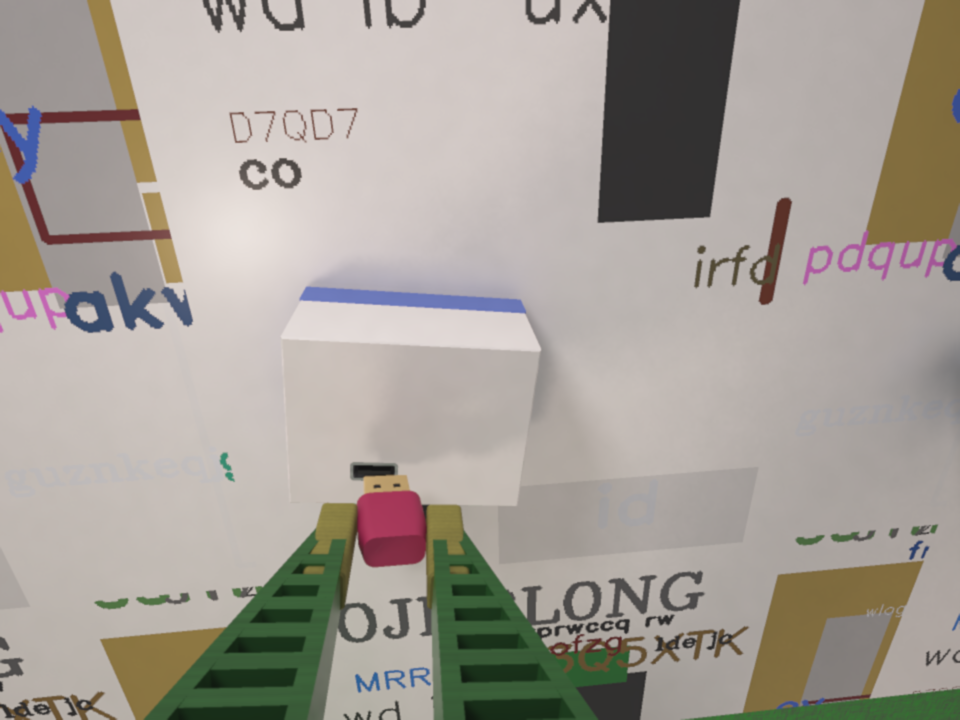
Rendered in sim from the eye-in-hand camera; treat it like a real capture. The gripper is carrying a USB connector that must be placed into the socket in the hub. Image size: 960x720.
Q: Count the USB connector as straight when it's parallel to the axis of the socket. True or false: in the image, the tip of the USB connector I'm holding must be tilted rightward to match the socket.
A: True
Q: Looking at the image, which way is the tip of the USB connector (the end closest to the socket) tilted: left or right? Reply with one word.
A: left
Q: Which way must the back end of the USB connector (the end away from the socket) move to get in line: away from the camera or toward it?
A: Away from the camera
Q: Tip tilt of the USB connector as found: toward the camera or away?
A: As found, the tip is tilted 7° away from the camera.
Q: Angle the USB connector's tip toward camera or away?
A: toward
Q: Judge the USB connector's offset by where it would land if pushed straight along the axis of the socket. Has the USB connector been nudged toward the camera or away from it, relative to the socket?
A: Toward it
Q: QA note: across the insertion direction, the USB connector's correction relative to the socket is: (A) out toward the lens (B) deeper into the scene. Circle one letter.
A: B
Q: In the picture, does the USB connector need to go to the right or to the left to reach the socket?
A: It needs to go to the left.
